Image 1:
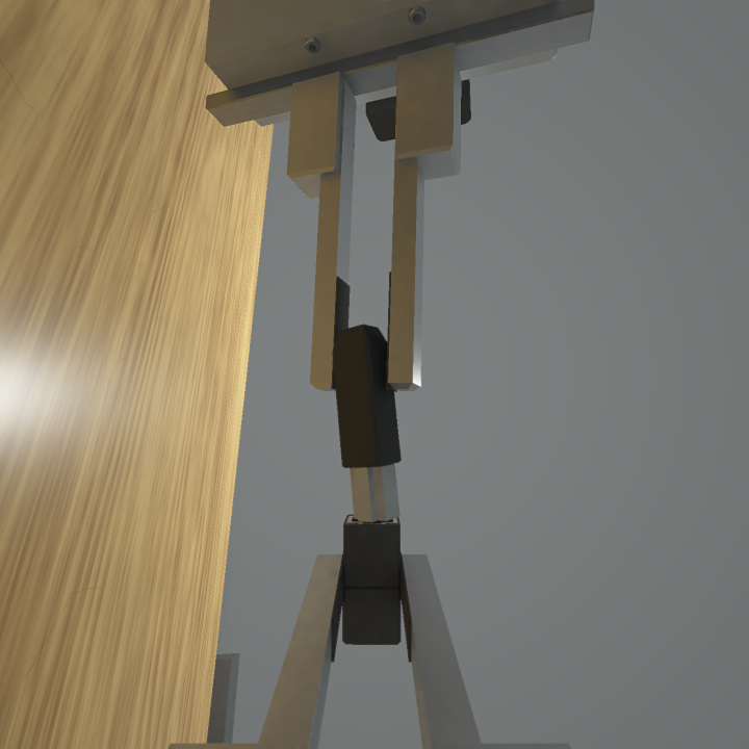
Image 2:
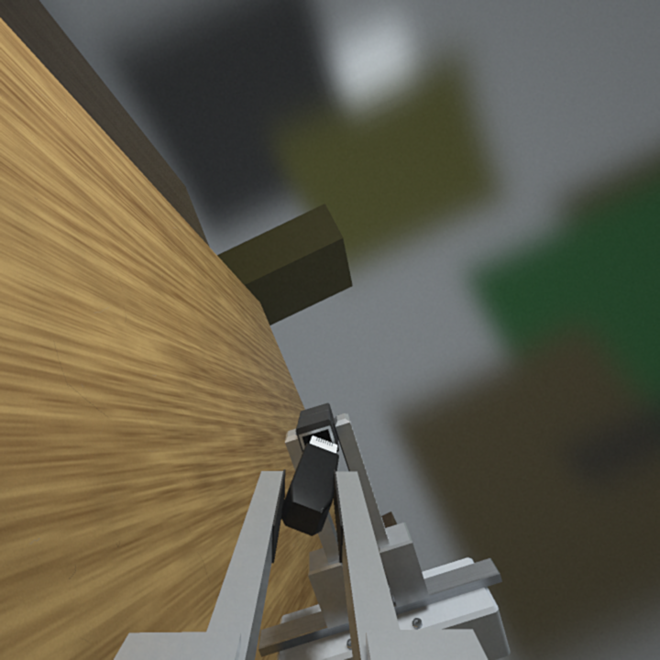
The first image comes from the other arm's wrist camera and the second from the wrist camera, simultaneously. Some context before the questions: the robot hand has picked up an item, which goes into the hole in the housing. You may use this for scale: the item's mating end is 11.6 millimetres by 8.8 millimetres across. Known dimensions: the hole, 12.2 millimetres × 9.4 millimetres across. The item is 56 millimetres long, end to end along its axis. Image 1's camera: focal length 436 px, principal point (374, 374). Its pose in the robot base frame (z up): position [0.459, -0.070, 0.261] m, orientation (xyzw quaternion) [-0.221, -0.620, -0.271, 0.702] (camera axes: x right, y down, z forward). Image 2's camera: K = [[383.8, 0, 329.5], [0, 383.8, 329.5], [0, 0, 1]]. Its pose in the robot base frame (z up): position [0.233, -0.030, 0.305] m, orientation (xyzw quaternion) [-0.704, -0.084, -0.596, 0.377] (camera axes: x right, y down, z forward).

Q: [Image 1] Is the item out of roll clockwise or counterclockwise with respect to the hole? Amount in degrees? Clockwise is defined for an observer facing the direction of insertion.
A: clockwise, 36°
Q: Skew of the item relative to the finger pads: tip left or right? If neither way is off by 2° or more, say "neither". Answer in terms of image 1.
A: right
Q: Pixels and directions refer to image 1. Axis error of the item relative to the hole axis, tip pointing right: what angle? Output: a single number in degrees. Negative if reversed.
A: 6
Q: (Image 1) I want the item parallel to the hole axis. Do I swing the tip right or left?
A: left
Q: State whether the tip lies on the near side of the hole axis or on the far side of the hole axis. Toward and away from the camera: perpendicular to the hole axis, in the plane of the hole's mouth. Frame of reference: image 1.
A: near side
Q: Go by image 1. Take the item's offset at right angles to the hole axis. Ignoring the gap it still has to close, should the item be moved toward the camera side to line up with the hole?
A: No
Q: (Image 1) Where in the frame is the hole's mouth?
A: (372, 519)
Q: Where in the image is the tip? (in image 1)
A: (377, 518)
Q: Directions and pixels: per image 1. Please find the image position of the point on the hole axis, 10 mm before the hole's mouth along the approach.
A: (372, 484)
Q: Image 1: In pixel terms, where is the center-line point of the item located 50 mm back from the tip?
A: (360, 347)
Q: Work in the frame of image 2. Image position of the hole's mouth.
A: (317, 440)
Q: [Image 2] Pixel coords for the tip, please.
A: (322, 447)
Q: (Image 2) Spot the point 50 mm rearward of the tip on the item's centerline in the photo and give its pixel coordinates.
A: (305, 508)
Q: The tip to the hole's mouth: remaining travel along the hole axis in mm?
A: 1.1 mm
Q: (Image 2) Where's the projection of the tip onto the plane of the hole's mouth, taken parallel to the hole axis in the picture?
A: (322, 446)
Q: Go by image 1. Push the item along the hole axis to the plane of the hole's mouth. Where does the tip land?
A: (377, 521)
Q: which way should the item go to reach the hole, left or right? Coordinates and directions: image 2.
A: left
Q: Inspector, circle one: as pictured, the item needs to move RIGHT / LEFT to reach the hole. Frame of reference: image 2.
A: Left
